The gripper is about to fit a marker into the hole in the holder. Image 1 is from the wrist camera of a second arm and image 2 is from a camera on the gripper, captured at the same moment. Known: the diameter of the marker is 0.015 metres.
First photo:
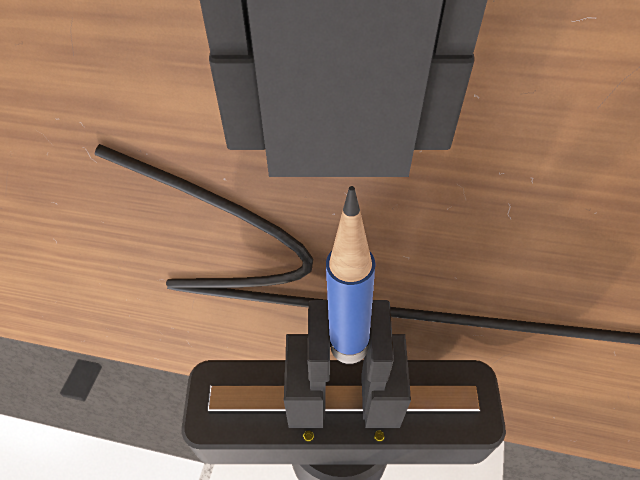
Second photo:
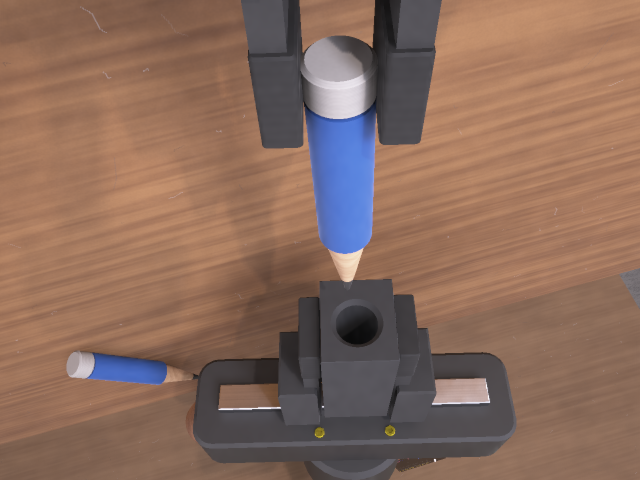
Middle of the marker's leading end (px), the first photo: [351, 188]
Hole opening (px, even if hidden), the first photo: [339, 123]
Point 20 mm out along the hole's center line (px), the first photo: [337, 183]
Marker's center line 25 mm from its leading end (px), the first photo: [350, 244]
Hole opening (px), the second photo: [356, 322]
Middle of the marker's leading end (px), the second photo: [347, 288]
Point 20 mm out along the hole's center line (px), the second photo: [358, 297]
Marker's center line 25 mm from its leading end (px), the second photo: [346, 249]
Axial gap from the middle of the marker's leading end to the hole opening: 23.9 mm
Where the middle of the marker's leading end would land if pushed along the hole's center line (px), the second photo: [346, 319]
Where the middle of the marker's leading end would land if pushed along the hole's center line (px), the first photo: [356, 118]
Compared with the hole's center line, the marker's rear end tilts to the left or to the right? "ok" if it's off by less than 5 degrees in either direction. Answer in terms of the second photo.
ok
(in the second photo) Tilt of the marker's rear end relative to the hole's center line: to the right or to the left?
Left
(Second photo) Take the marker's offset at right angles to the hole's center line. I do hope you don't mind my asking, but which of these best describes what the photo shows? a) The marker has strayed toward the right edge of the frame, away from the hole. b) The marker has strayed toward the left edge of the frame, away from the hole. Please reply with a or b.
b
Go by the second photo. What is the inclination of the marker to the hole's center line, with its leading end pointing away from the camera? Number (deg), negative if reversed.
1
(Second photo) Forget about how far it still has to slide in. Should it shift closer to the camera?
Yes
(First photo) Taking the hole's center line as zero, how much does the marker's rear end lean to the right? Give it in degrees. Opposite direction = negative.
2
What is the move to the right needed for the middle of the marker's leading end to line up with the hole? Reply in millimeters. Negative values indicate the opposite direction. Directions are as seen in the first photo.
-3.5
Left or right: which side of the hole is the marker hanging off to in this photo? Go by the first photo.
right
